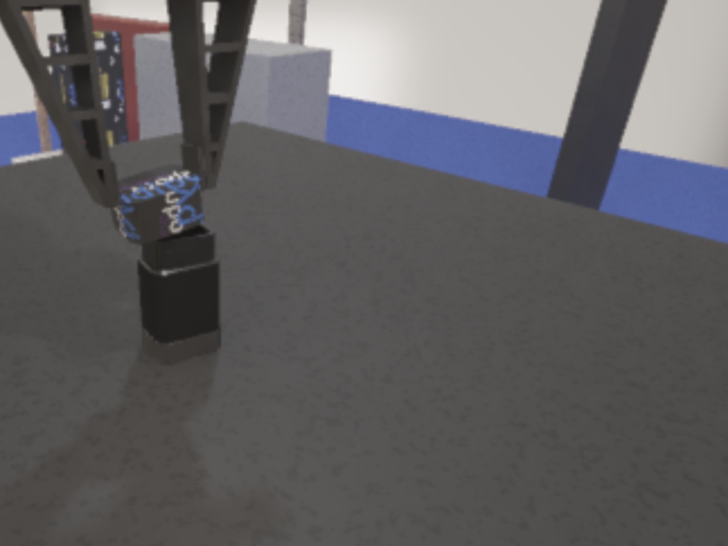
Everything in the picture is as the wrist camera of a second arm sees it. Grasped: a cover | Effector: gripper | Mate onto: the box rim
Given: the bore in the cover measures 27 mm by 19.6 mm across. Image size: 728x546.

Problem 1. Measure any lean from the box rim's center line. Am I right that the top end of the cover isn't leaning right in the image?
Yes
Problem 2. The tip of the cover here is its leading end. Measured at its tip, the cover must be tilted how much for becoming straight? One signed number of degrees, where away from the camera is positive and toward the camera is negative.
-6°
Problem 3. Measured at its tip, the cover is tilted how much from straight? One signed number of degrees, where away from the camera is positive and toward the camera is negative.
+6°
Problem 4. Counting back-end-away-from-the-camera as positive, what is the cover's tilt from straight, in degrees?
-6 degrees
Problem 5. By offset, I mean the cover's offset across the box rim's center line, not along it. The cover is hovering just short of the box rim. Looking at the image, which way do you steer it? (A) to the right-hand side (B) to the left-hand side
A
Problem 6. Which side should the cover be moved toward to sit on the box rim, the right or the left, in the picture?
right
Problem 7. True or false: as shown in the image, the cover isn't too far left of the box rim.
False
